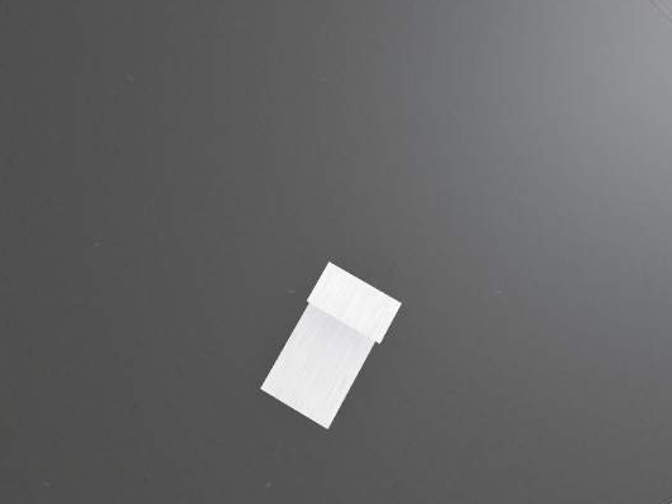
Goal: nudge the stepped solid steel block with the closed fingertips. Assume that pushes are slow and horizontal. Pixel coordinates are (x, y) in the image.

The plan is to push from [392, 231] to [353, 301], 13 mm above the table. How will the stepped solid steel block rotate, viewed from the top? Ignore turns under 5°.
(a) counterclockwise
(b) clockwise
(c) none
c
